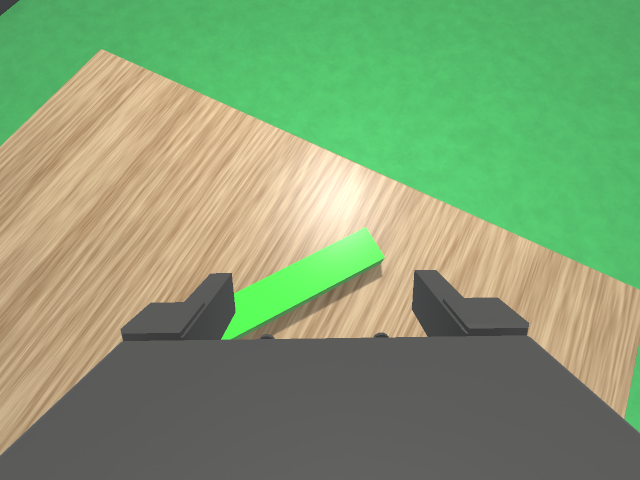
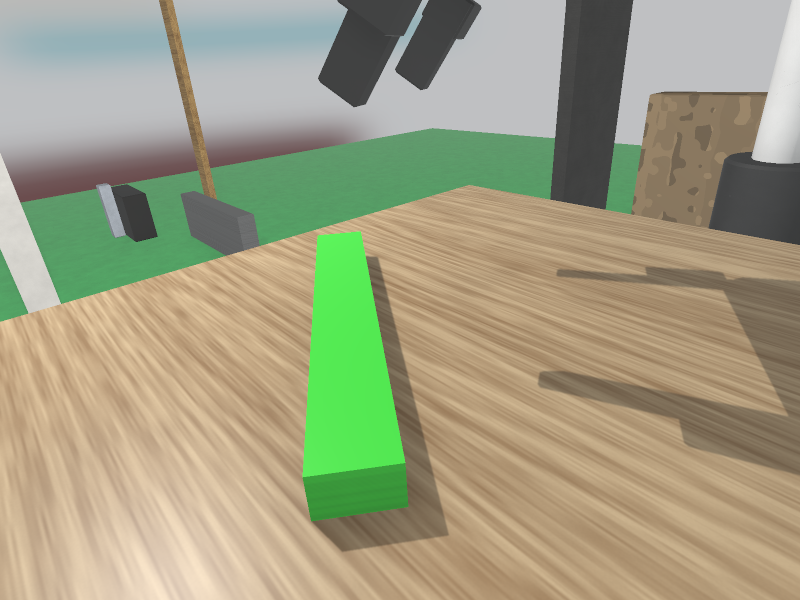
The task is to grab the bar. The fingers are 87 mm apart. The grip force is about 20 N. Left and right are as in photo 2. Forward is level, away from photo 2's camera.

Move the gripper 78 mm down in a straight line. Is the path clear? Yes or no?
Yes
